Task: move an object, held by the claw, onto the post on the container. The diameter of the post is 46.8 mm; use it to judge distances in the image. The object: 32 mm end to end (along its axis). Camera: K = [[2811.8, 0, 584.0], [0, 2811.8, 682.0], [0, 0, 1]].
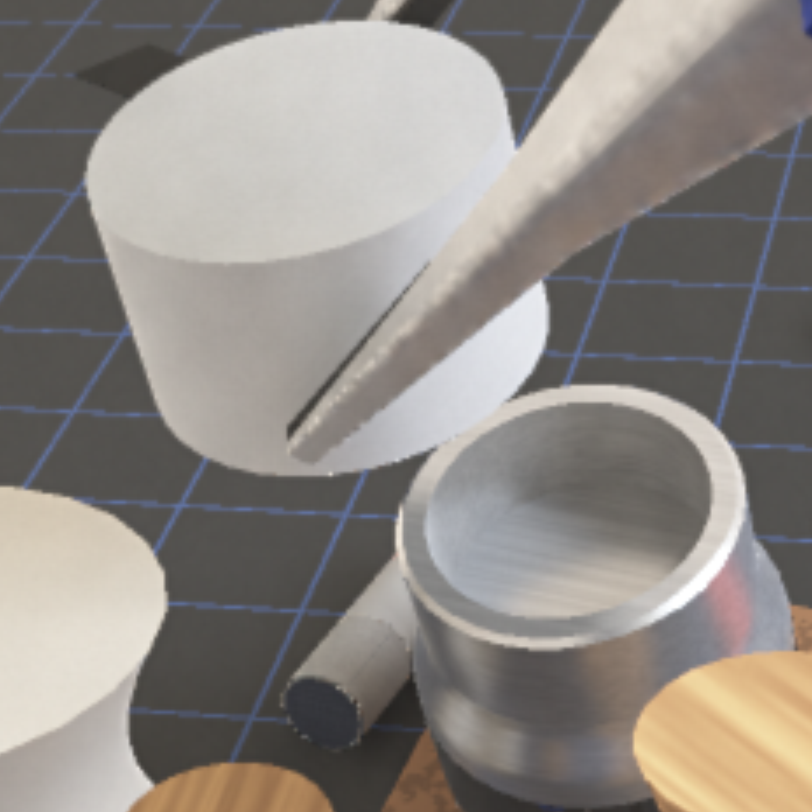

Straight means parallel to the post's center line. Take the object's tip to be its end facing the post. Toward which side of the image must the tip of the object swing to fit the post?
Right

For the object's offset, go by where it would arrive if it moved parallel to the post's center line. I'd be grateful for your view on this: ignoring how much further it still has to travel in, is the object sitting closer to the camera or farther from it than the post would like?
farther

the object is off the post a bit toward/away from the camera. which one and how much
away, 10.2 mm

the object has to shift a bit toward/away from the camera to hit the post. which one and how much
toward, 10.2 mm

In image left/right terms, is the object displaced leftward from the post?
Yes

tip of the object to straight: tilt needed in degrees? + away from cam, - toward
+7°

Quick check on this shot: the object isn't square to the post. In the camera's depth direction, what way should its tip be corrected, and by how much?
Away from the camera, 7°

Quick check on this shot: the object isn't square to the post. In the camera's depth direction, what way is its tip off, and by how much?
Toward the camera, 7°
